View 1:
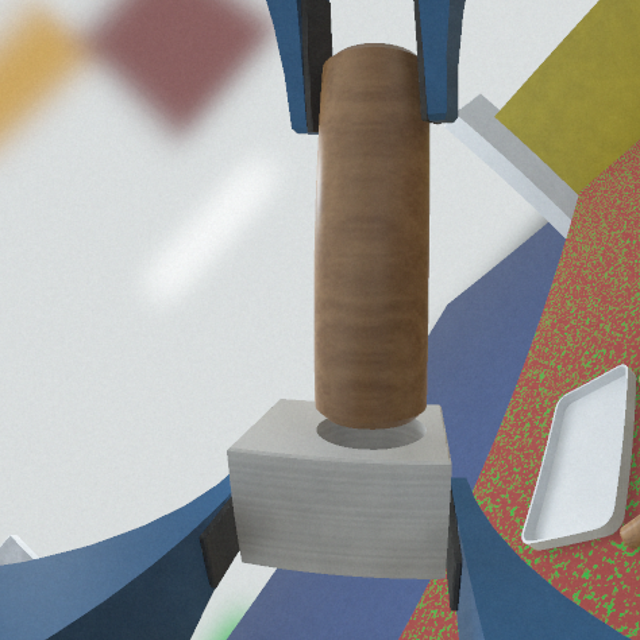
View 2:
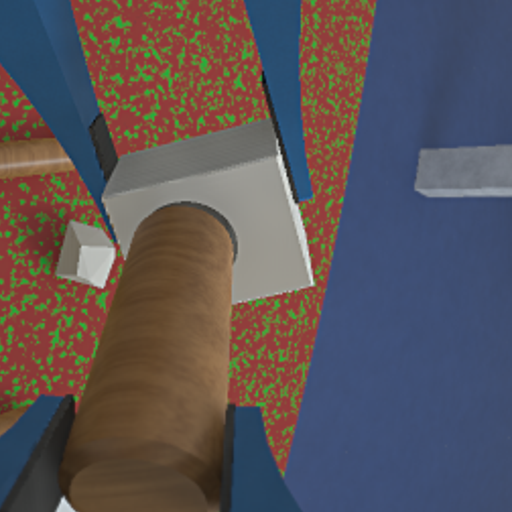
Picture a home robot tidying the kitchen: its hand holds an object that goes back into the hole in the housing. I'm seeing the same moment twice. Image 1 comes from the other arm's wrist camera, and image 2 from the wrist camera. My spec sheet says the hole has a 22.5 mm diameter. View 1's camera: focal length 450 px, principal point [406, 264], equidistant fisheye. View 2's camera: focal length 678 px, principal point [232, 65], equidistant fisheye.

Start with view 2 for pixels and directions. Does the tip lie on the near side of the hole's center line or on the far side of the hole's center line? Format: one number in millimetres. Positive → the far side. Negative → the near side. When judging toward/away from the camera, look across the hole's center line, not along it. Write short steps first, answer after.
View 2: tip at [182, 247], hole at [187, 246]
View 1: tip at [370, 413], hole at [371, 428]
Let g be the gap along the axis, d the offset away from view 2's camera, and s the offset to the right in view 2
s ≈ -1.0 mm
In view 2 it looks 0.3 mm out along the axis: 0.49 g + 0.87 d + 0.01 s = 0.3
In view 1 it looks 3.0 mm out along the axis: 0.94 g + 0.3 d + 0.18 s = 3.0
Solving: g = 4.0 mm, d = -1.9 mm
So: -1.9
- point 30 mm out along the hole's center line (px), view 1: [372, 282]
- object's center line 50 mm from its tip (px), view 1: [373, 160]
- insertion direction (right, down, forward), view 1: [-0.01, 1.00, -0.01]
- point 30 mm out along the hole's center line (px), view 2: [174, 323]
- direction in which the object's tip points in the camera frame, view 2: [0.02, -0.24, 0.97]
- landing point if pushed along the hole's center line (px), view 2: [184, 238]
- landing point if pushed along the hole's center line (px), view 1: [370, 432]
